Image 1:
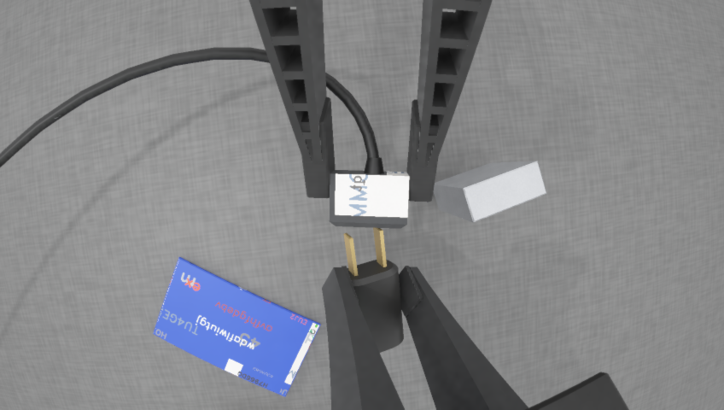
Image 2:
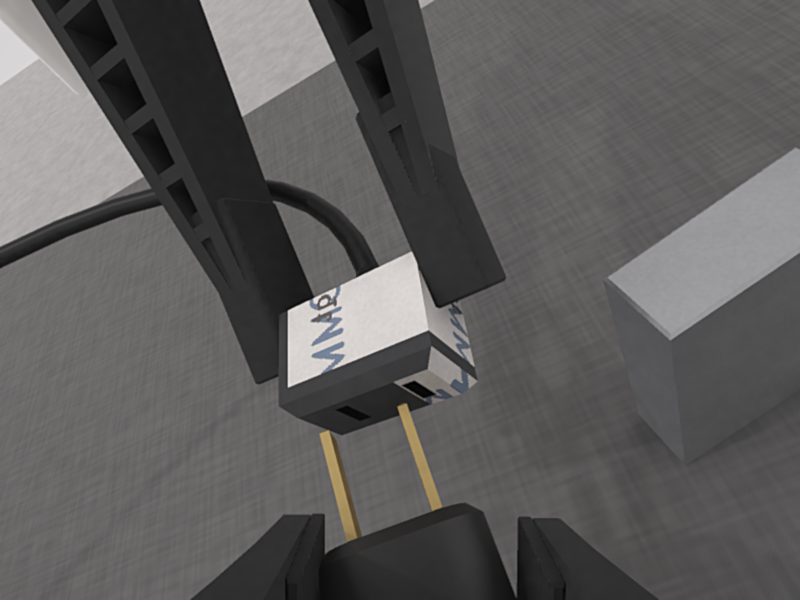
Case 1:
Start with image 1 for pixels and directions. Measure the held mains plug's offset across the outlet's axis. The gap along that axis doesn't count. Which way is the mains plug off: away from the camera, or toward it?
toward
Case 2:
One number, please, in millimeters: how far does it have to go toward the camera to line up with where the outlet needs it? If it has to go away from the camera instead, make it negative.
-1.0 mm
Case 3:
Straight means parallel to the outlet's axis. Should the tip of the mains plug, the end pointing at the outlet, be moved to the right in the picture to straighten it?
Yes
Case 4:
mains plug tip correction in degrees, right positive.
7.8
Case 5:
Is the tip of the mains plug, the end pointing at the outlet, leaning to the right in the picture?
No
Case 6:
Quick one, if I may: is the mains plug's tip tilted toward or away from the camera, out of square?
Toward
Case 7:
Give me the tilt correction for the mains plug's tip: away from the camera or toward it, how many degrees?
Away from the camera, 8.8°
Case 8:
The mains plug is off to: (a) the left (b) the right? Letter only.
a
